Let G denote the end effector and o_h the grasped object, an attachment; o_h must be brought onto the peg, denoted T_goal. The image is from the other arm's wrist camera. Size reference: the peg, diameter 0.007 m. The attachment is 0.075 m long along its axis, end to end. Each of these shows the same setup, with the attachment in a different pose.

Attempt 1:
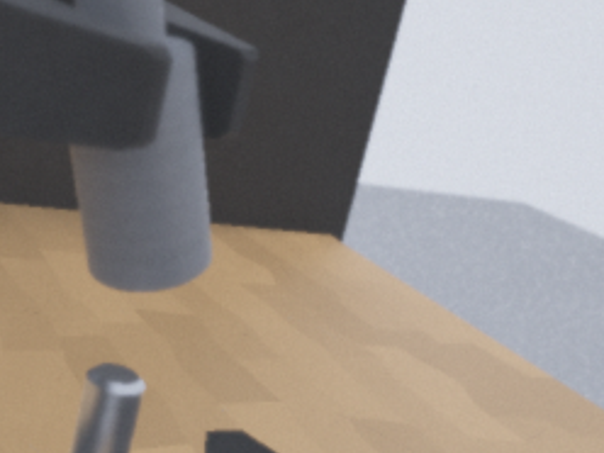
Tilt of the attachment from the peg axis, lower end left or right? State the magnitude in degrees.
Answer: Right, 17°
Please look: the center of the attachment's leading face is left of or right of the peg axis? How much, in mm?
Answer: Right, 0.9 mm
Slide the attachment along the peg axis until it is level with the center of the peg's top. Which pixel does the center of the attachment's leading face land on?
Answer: (125, 369)

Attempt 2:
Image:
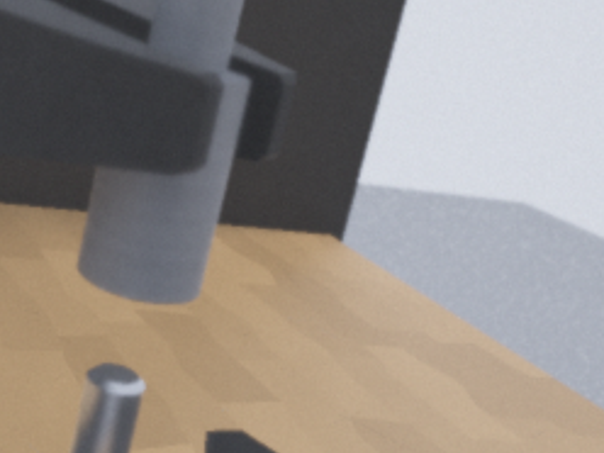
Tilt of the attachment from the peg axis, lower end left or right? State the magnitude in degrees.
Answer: 0°
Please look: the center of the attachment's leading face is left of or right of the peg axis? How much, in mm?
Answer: 0.0 mm
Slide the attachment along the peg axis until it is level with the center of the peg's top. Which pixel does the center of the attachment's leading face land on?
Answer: (117, 373)

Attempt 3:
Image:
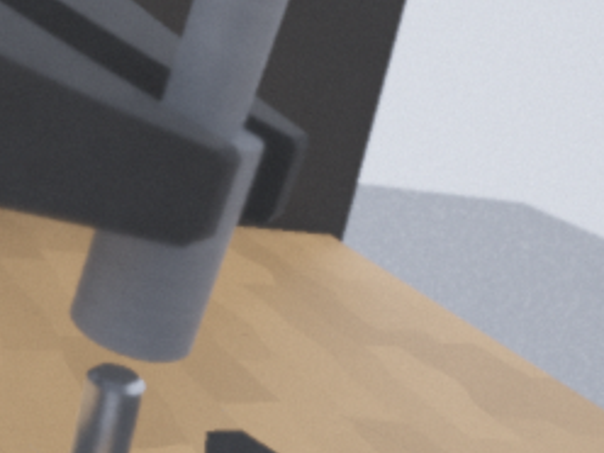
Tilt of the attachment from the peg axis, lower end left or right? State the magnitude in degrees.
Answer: Left, 5°
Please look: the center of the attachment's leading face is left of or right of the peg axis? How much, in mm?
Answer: Right, 0.3 mm
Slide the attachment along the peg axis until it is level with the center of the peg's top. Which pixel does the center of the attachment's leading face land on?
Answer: (118, 383)

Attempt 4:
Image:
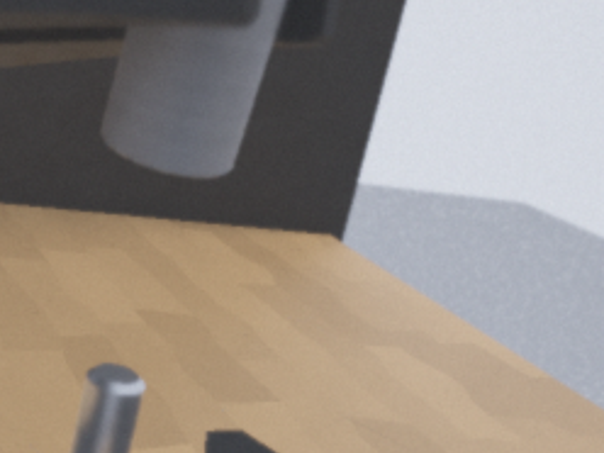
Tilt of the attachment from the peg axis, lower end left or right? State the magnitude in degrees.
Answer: Left, 4°
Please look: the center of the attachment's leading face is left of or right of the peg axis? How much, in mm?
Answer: Left, 0.1 mm
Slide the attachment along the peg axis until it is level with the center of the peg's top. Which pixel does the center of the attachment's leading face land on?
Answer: (112, 389)

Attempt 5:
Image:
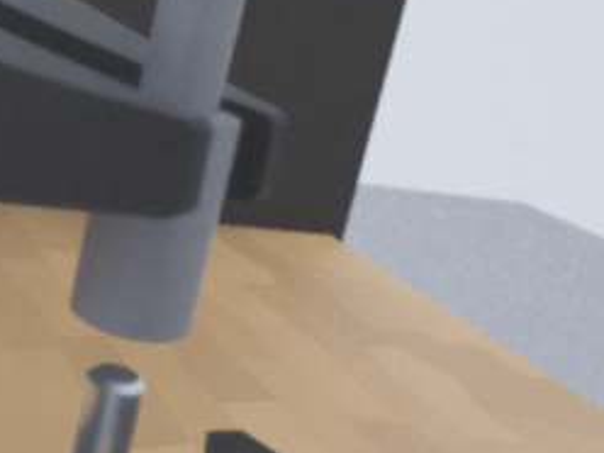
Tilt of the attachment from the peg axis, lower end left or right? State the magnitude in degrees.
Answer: 0°
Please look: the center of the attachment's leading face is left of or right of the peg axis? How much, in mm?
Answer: 0.0 mm
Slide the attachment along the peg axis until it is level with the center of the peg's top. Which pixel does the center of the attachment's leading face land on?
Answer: (117, 373)

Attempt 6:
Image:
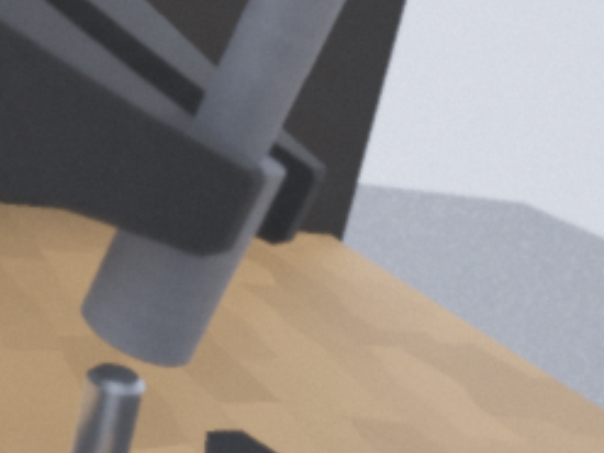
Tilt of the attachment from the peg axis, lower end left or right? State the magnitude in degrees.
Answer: Left, 12°
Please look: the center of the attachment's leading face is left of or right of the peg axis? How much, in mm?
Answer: Right, 1.0 mm
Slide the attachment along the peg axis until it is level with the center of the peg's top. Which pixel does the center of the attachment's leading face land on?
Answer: (127, 368)

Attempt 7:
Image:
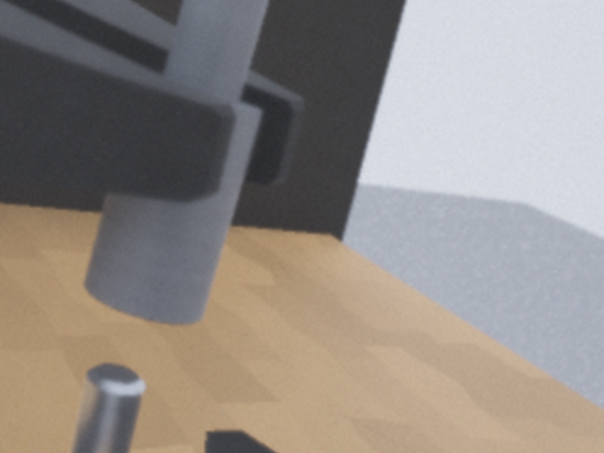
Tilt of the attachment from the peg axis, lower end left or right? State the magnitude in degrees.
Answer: Left, 3°
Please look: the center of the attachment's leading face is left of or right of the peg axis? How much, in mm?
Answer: Right, 1.0 mm
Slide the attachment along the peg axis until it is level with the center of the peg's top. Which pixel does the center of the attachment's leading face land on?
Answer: (127, 369)

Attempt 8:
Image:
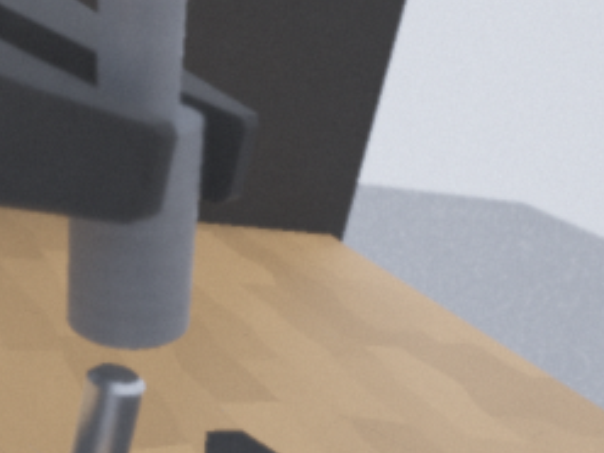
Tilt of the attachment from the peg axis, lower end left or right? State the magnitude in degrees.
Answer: Right, 9°
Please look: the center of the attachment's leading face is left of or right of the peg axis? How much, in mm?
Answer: Left, 0.2 mm
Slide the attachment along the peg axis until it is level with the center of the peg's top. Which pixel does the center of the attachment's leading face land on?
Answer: (116, 367)
